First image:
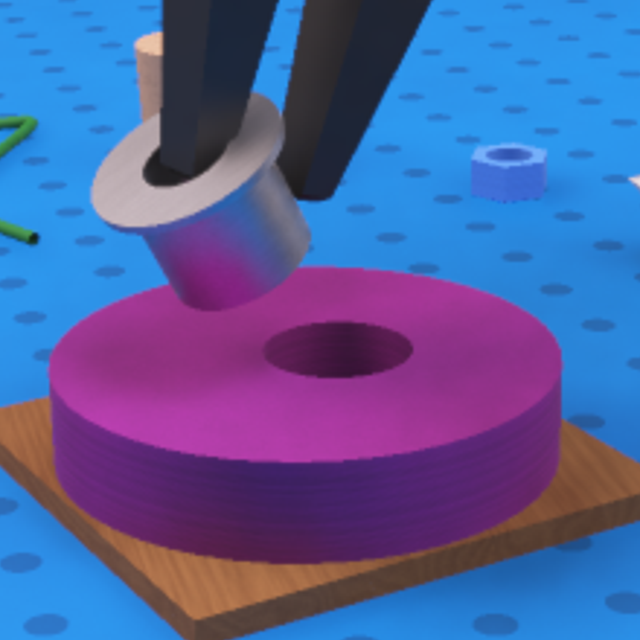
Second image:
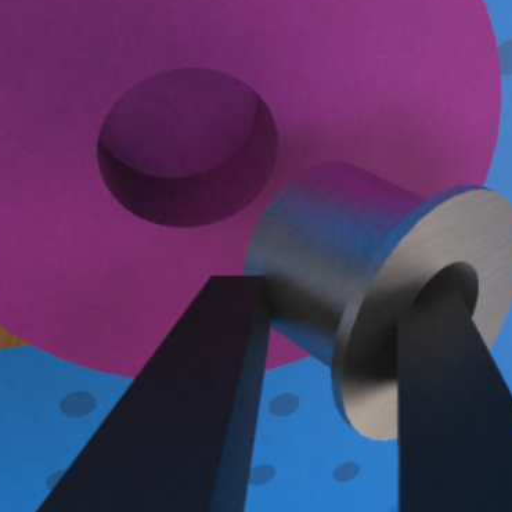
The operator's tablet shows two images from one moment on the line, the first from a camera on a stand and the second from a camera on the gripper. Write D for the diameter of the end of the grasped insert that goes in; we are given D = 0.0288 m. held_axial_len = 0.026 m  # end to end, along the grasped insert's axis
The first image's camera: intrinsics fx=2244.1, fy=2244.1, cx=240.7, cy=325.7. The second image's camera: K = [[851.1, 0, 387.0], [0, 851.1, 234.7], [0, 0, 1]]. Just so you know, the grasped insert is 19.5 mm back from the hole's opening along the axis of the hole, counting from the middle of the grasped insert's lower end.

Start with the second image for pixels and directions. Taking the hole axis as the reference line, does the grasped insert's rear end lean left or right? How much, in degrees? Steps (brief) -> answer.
Leading end at (314, 246)
10 mm back along its center line: (359, 272)
If it were straight, that would be at (331, 283)
The difference has a component of 30.1 px right
At about 6.62 px/mm, that's 30.1 / 6.62 = 4.5 mm
Its rear end leans asin(4.5 / 10) = 27° that way, so its leading end points left
=> Right, 27°
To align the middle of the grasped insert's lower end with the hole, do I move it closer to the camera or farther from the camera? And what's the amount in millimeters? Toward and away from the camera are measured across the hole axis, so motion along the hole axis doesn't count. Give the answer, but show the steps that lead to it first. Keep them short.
The second image: leading end at (314, 246), hole at (191, 152)
The first image: leading end at (242, 259), hole at (337, 349)
Let g be the gap along the axis, d the offset away from the second image's camera, and s the offset to the right in the second image
s ≈ 12.7 mm
In the second image it looks 19.6 mm out along the axis: 0.48 g + 0.88 d - 0.08 s = 19.6
In the first image it looks 17.6 mm out along the axis: 0.93 g + 0.24 d - 0.29 s = 17.6
Solving: g = 19.6 mm, d = 12.7 mm
=> Closer, 12.7 mm
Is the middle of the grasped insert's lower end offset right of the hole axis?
Yes
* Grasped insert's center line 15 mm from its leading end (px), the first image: (209, 201)
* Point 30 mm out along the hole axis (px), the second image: (222, 251)
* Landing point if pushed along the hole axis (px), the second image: (285, 186)
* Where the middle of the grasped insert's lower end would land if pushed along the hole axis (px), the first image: (244, 352)
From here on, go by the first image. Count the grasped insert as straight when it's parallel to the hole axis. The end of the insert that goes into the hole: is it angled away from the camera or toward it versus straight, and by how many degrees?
Away from the camera, 17°
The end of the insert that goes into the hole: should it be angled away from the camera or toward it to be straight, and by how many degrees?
Toward the camera, 17°
